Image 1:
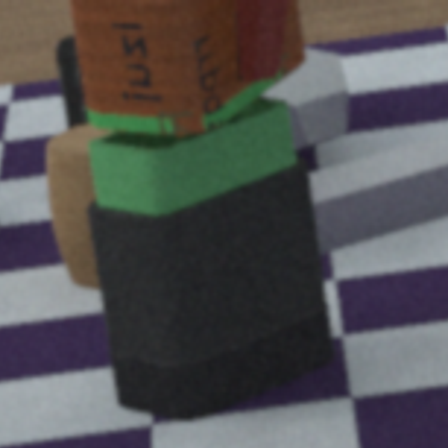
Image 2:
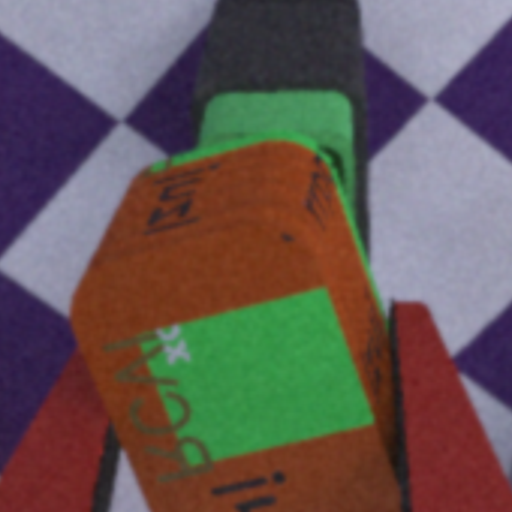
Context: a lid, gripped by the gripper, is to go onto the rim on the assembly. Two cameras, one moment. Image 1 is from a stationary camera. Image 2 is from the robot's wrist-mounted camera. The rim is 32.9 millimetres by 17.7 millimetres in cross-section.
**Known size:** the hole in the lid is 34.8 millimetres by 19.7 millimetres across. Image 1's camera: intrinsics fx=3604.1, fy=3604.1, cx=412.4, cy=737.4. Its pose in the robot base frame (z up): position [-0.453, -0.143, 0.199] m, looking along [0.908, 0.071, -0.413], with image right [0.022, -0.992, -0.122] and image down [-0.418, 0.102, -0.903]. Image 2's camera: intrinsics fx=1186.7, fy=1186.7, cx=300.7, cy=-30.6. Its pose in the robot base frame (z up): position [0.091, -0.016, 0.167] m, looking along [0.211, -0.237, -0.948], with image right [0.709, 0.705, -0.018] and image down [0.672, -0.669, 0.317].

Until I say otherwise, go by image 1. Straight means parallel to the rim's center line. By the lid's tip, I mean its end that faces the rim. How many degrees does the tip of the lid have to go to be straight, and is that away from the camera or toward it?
5°, toward the camera

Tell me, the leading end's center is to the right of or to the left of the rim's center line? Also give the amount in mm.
Right, 3 mm

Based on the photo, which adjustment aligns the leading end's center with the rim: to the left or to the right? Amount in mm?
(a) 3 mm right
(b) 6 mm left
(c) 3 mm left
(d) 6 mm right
c

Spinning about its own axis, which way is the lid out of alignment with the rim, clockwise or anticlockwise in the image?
It's out anticlockwise.

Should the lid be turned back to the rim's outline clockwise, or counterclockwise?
clockwise

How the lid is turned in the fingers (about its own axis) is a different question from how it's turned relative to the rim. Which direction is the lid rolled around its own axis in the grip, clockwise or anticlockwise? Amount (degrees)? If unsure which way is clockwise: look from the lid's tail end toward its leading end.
Anticlockwise, 18°

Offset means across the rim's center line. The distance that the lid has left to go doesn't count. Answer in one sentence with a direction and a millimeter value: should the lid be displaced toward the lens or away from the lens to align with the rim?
It should be displaced 1 mm toward the lens.

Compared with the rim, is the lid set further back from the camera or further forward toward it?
Further back

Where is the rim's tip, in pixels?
(188, 122)

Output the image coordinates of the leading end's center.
(199, 91)

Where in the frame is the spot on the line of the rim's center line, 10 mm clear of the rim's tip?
(179, 63)

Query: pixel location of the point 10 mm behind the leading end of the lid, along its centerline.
(190, 34)

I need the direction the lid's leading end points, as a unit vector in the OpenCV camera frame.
[0.11, 0.86, 0.49]

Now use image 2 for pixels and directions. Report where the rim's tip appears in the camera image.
(280, 258)

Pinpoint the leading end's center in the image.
(269, 300)

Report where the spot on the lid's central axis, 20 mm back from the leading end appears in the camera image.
(246, 409)

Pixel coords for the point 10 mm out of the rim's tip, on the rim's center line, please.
(277, 308)

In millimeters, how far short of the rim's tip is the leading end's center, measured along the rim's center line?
5 mm

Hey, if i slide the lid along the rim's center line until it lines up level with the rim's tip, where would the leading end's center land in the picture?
(271, 276)

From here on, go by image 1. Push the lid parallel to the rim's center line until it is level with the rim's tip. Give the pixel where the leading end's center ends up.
(203, 118)
